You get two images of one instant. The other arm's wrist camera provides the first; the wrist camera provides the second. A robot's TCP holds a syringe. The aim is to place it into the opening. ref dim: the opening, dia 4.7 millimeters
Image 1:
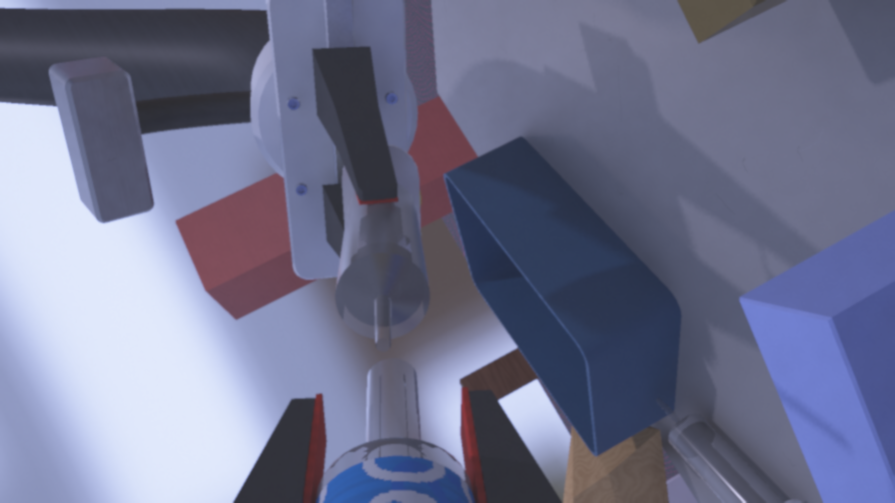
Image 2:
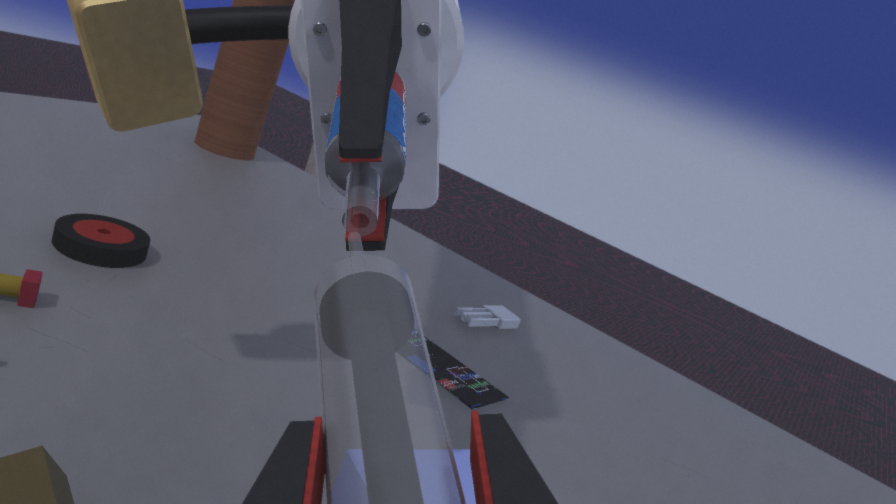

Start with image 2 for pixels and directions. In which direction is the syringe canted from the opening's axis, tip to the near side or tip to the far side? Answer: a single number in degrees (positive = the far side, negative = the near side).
1

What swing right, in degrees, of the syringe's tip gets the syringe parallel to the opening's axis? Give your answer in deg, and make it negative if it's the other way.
8

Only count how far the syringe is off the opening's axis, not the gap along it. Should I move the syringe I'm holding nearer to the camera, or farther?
I should move it farther.
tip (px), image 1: (383, 344)
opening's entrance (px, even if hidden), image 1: (392, 378)
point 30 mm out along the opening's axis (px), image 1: (390, 293)
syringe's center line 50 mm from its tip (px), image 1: (382, 256)
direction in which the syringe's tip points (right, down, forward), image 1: [0.09, 0.34, -0.94]
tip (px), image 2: (354, 236)
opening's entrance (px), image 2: (360, 221)
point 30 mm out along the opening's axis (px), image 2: (353, 294)
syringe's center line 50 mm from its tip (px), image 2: (377, 382)
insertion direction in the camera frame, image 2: [-0.05, -0.57, 0.82]
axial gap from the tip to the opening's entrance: 9.5 mm
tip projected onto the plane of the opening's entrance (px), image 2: (356, 215)
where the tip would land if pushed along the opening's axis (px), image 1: (383, 374)
